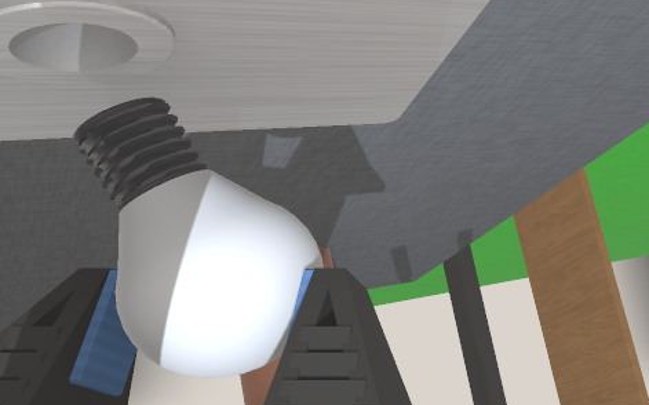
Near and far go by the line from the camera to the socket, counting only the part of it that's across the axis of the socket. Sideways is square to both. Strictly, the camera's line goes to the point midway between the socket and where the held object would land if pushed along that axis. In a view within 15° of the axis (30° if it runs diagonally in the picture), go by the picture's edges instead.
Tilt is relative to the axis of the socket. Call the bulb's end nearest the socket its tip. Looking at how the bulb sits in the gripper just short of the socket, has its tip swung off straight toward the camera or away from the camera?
Its tip has swung 3° toward the camera.
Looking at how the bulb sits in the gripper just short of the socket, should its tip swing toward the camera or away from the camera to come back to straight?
Its tip should swing 3° away from the camera.
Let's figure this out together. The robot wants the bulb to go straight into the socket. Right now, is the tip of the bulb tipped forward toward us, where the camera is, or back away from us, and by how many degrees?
Forward toward us, 3 degrees.
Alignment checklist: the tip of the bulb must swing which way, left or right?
right
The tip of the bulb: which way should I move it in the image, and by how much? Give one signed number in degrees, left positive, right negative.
-22°
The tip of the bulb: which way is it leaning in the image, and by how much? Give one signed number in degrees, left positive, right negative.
22°
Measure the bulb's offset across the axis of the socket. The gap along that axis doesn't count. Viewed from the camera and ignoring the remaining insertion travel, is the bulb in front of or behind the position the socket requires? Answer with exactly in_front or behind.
behind
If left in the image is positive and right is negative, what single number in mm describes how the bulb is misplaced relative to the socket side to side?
-4 mm
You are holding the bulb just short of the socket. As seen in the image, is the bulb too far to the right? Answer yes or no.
Yes
